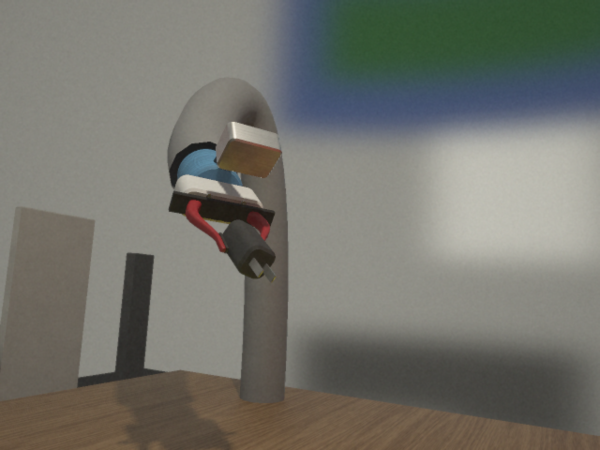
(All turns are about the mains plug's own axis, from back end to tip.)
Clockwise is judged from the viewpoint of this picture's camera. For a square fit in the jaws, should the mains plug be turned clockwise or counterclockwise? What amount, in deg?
Counterclockwise, 18°
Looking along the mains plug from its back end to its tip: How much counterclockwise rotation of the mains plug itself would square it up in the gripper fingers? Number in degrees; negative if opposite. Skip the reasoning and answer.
-18
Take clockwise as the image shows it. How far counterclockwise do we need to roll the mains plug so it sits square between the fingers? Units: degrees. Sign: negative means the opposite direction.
+18
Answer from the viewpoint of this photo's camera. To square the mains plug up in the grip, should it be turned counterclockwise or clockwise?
Counterclockwise
